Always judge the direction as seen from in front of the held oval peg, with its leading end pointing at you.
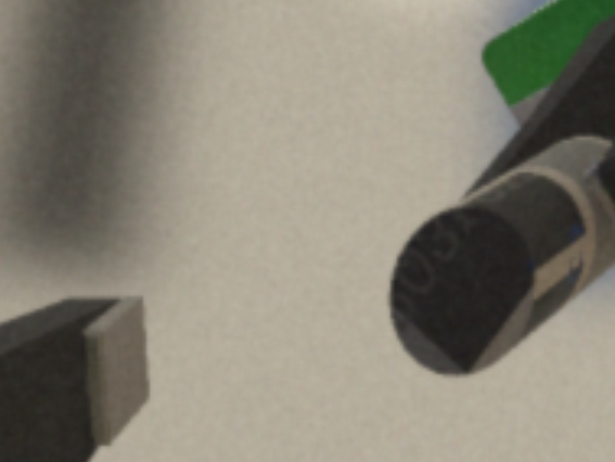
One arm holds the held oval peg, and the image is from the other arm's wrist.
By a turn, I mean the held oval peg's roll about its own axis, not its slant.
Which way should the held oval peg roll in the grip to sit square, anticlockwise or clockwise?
clockwise

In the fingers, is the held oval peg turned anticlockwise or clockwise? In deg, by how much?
24° anticlockwise
